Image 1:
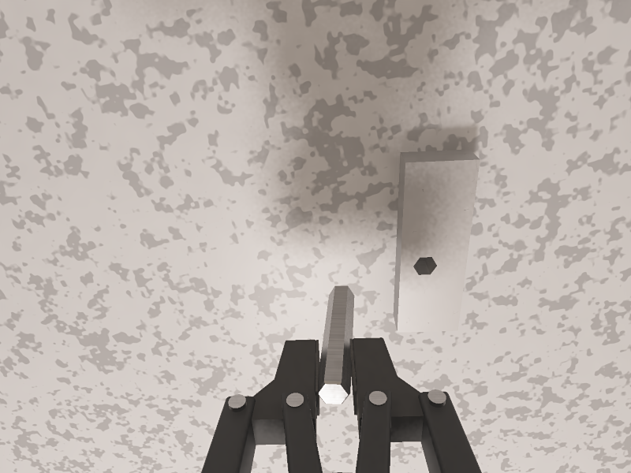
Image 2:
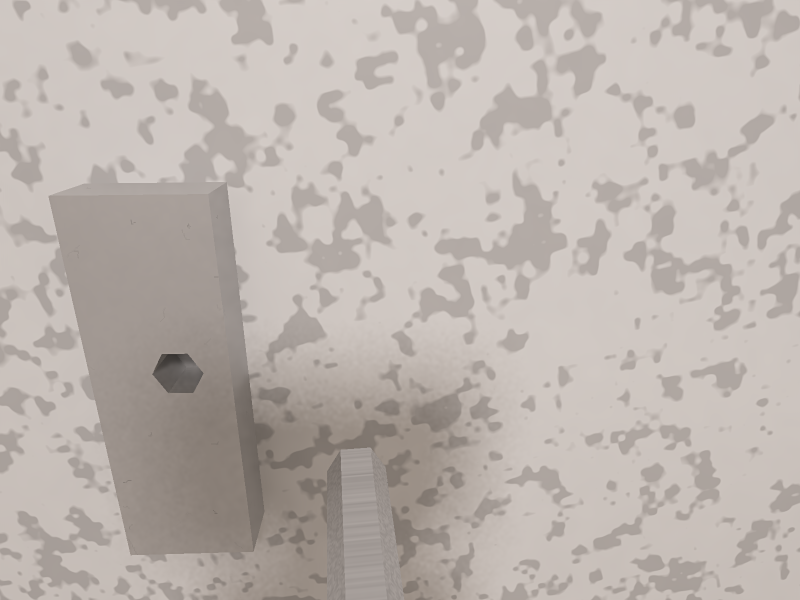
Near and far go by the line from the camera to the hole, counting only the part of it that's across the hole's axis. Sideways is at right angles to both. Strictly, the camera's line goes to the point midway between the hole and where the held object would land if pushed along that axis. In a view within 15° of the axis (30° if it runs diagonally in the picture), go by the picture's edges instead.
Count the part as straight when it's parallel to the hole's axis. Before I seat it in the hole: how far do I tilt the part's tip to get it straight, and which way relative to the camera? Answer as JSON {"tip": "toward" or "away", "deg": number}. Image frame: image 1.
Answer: {"tip": "toward", "deg": 4}

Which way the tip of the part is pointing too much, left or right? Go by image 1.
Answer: It points too much to the right.

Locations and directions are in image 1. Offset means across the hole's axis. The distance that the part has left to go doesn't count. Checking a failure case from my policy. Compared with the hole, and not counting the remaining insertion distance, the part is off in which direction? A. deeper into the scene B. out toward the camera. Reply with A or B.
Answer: B

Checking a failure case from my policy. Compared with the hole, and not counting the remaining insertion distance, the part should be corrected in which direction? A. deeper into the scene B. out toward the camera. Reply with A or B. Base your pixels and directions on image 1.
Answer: A

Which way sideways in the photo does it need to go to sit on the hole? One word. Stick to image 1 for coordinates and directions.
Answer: right
